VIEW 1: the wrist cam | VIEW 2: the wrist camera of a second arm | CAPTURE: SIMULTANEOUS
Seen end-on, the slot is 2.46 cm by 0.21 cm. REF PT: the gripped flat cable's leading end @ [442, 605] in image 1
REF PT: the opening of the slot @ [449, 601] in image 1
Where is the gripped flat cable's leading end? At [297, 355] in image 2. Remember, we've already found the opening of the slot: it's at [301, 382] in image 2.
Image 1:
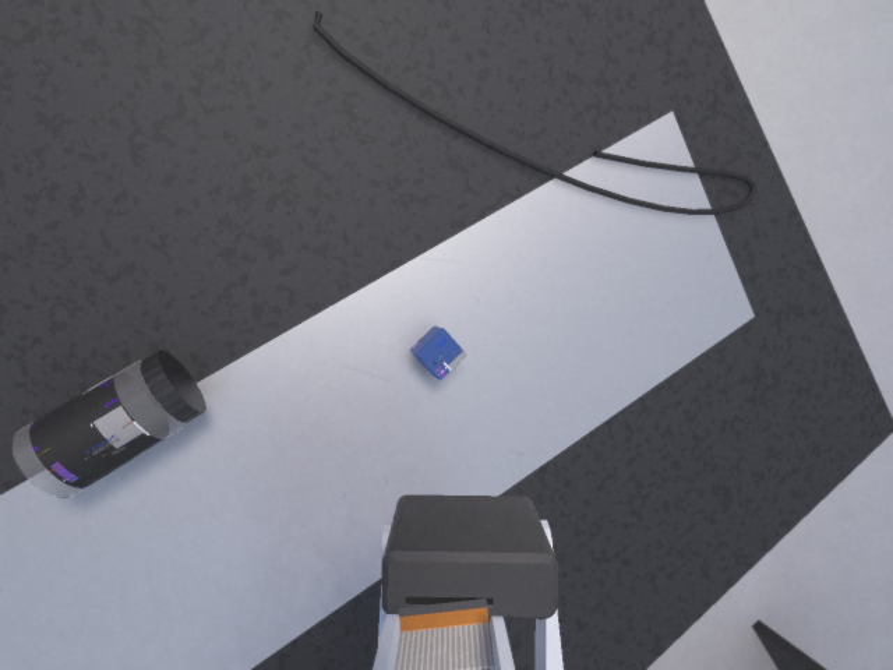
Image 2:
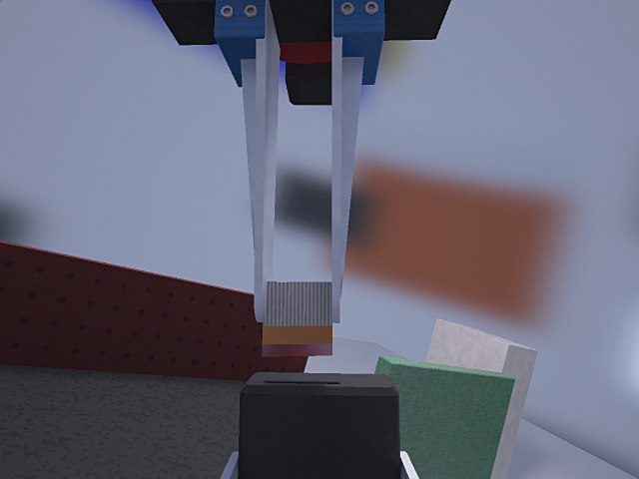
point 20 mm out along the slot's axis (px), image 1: [449, 649]
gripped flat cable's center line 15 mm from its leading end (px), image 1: [442, 642]
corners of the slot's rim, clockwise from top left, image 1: [406, 597], [492, 599], [492, 606], [406, 604]
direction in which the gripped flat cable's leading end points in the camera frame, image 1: [0.01, -0.07, 1.00]
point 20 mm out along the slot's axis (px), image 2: [302, 320]
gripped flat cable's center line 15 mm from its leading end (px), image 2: [297, 311]
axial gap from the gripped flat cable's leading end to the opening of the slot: 7.6 mm
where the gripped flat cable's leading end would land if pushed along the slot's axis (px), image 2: [297, 379]
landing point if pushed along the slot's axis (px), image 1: [443, 589]
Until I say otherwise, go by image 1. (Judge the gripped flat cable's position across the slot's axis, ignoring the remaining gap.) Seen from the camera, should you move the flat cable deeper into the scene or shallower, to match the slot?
Deeper
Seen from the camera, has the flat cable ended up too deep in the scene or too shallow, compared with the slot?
Too shallow
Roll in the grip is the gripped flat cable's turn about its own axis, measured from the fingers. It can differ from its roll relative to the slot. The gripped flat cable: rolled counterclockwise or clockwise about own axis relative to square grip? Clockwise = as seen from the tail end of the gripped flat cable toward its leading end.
counterclockwise
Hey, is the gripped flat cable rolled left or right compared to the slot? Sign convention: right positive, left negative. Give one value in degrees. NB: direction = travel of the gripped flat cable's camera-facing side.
-7
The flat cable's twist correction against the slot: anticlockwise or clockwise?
The twist correction is clockwise.
